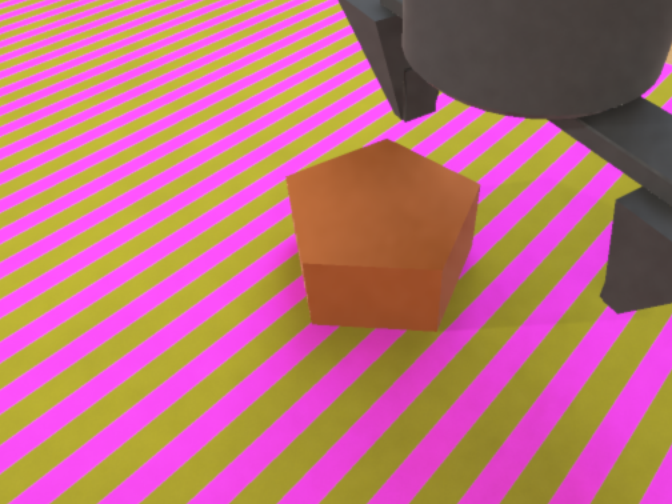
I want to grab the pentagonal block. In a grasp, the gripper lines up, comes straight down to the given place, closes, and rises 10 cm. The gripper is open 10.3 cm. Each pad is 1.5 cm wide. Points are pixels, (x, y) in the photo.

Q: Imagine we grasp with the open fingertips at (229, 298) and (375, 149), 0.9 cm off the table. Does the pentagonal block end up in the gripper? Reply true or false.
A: false
